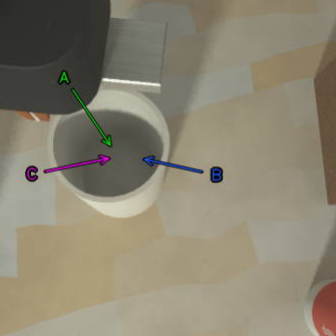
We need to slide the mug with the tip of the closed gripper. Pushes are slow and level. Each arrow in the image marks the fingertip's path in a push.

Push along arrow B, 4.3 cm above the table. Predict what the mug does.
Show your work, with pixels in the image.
The push goes from [202, 171] to [144, 159].
In the image, it goes mostly left.
The center of mass is at [118, 156].
The push's line passes through the center of mass.
Pushing left, through the center of mass, slides it with almost no turn.
Answer: It slides along with almost no turn.
